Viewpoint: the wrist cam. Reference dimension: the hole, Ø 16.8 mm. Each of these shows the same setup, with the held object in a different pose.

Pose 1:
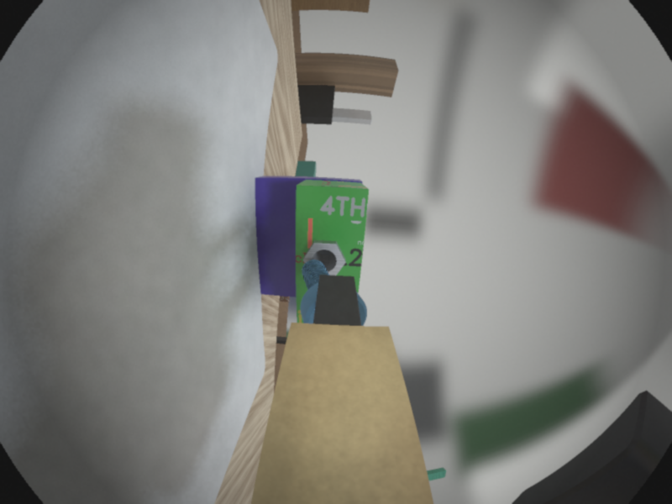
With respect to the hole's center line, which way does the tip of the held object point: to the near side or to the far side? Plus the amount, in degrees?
Far side, 4°

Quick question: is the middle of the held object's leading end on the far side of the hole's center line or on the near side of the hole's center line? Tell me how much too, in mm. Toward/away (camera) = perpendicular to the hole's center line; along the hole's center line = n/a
Far side, 5.8 mm

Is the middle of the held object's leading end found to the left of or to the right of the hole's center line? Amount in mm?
Left, 6.5 mm
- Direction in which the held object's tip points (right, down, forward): [-0.27, -0.33, 0.90]
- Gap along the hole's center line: 4.4 mm

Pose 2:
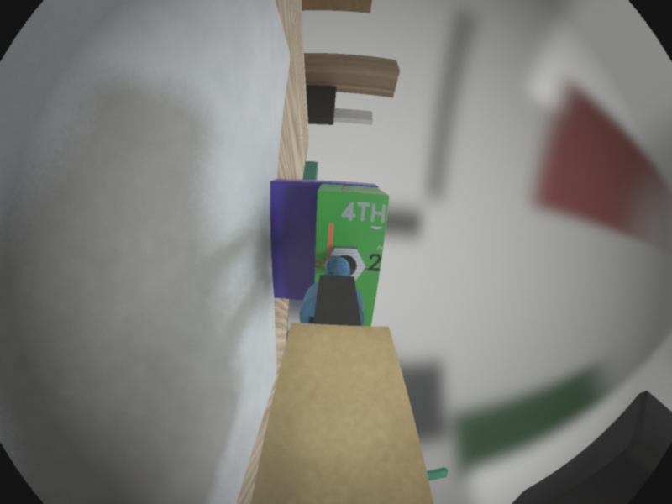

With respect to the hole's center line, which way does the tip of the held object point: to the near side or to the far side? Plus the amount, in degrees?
0°

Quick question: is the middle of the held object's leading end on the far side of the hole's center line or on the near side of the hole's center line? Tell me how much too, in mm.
Near side, 0.6 mm

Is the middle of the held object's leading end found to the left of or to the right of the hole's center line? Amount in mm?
Left, 4.5 mm
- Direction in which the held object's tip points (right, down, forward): [0.06, -0.36, 0.93]
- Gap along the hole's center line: 2.3 mm

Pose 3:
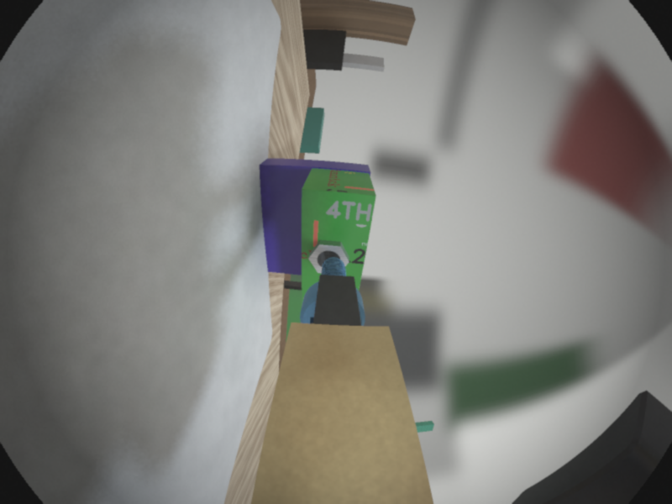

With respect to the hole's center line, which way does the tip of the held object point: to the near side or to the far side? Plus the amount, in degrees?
Far side, 14°

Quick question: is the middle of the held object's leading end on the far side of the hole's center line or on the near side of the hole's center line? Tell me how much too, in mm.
Near side, 1.8 mm

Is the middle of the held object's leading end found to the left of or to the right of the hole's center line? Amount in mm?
Right, 3.8 mm
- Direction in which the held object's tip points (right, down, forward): [0.00, -0.36, 0.93]
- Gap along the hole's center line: 9.7 mm

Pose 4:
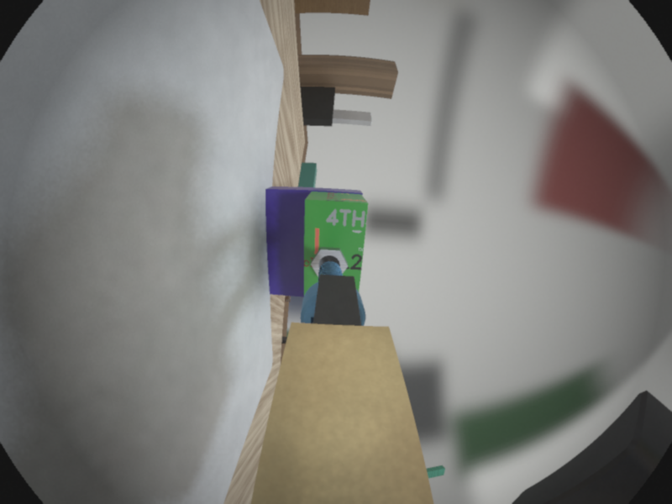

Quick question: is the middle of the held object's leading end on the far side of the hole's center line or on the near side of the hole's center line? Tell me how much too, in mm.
Near side, 6.0 mm

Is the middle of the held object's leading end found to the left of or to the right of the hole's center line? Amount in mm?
Right, 0.8 mm
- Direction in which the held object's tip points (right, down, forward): [-0.05, -0.30, 0.95]
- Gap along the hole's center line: 23.9 mm

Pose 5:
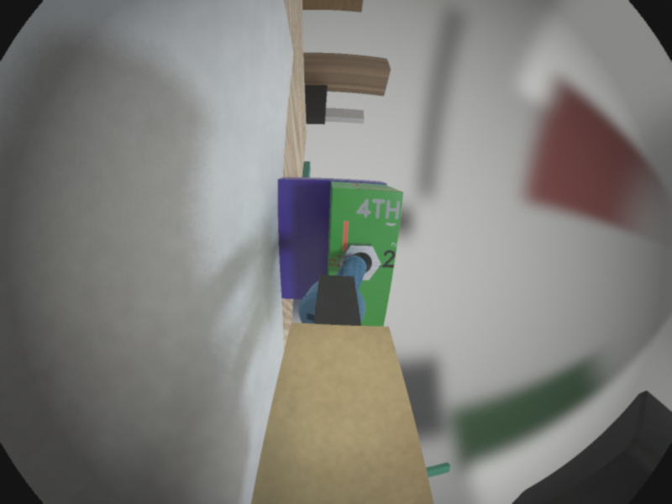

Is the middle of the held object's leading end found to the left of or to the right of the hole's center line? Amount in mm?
Left, 3.8 mm
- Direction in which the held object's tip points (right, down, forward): [0.28, -0.38, 0.88]
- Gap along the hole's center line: 3.3 mm

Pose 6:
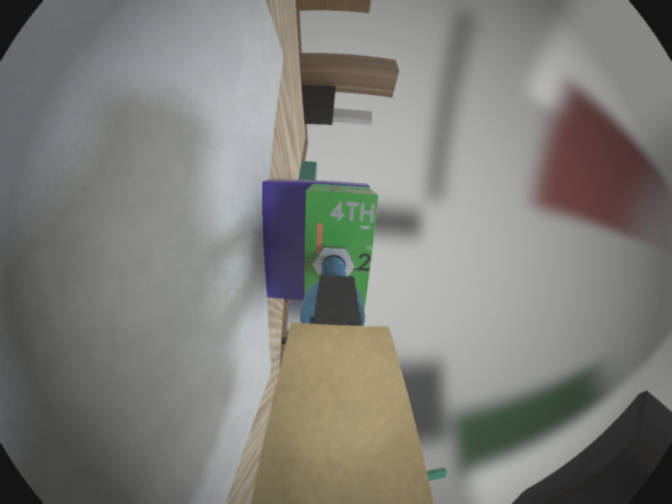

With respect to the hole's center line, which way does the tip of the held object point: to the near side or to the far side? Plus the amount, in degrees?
0°

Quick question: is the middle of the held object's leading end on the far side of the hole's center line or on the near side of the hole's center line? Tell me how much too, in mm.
0.0 mm

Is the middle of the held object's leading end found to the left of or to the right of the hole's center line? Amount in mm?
0.0 mm
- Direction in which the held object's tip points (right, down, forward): [0.00, -0.36, 0.93]
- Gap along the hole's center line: 2.3 mm

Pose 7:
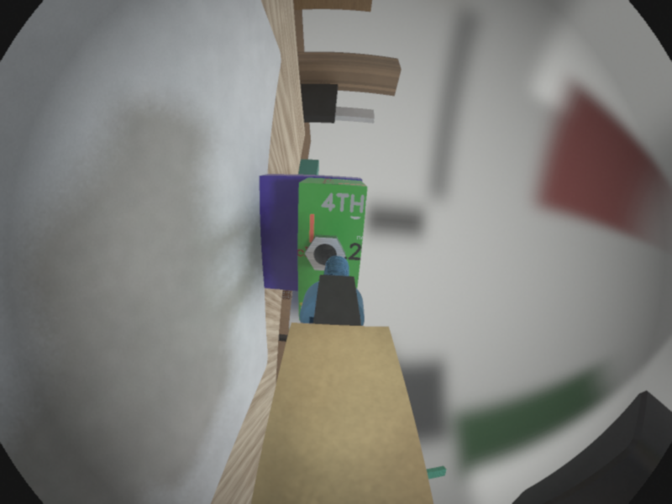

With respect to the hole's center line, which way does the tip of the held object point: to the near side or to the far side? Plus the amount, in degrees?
Near side, 1°

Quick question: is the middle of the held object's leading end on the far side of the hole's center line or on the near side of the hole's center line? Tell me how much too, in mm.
Far side, 2.4 mm

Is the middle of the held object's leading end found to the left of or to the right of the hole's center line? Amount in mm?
Right, 8.9 mm
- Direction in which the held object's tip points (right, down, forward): [0.05, -0.38, 0.92]
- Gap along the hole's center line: 11.8 mm

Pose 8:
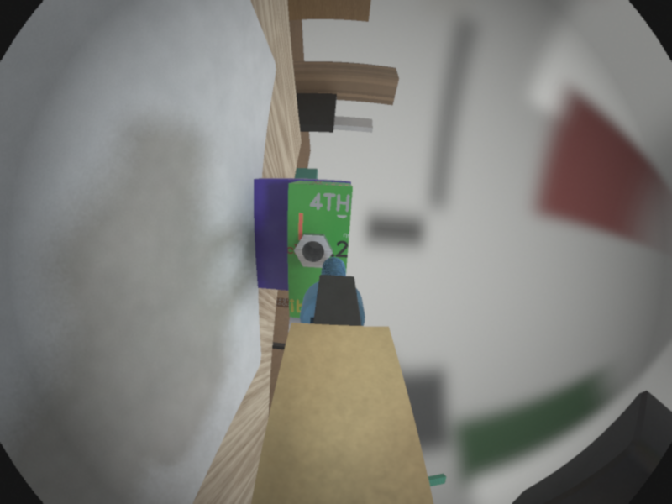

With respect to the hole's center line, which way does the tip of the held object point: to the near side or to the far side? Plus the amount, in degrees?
Near side, 2°

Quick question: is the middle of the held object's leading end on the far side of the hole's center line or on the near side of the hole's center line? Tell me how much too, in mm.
Far side, 1.3 mm

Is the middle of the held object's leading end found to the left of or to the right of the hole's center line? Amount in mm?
Right, 16.4 mm
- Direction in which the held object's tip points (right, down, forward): [0.00, -0.36, 0.93]
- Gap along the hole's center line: 19.9 mm
